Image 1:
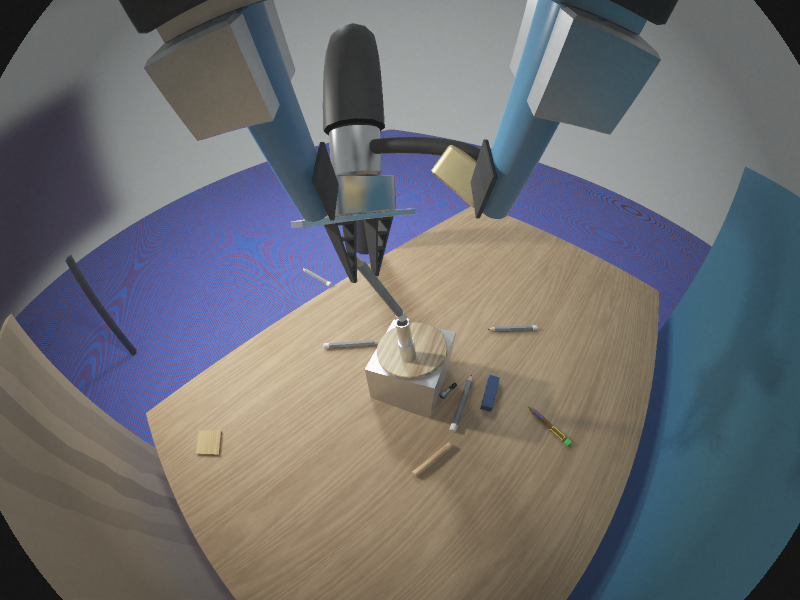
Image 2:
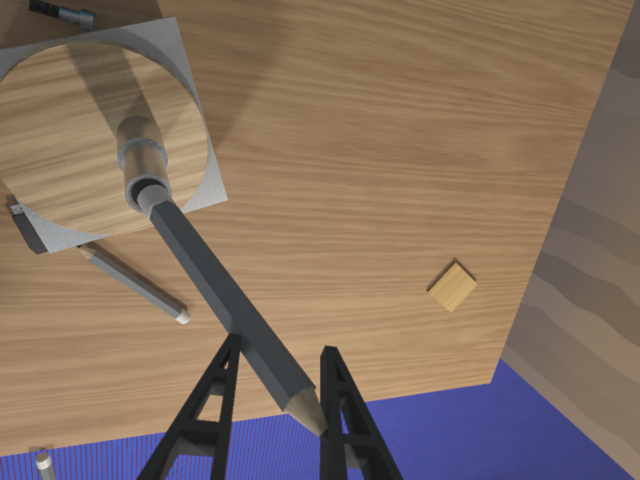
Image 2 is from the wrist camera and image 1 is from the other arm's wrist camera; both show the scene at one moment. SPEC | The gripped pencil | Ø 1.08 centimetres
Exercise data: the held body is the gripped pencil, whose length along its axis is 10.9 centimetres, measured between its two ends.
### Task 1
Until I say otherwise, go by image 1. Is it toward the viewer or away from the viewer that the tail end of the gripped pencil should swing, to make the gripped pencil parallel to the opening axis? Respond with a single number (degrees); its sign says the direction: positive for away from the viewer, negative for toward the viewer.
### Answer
+5
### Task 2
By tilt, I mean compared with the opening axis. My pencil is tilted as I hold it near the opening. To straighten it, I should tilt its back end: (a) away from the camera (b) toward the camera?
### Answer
a
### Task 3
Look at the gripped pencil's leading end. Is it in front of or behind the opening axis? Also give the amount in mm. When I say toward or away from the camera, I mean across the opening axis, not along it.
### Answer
In front, 3 mm
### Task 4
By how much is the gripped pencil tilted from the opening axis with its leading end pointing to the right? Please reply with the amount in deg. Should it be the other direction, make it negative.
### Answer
+20
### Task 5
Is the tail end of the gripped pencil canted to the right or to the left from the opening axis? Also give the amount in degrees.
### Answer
Left, 20°
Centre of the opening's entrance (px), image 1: (402, 322)
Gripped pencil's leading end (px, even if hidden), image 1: (403, 318)
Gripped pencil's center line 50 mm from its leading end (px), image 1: (382, 292)
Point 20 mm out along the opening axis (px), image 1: (400, 310)
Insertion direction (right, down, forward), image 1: [0.13, 0.77, 0.63]
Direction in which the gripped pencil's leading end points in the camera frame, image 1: [0.44, 0.60, 0.67]
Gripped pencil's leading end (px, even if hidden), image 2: (151, 195)
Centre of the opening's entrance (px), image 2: (148, 194)
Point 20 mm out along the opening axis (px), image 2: (152, 219)
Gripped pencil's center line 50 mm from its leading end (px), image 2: (215, 284)
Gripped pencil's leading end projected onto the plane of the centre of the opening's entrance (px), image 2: (149, 185)
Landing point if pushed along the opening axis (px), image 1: (404, 323)
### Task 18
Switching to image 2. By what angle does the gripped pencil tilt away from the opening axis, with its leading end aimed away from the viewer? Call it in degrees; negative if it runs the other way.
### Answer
-12
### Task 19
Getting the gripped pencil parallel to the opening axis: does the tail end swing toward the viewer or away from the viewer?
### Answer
Toward
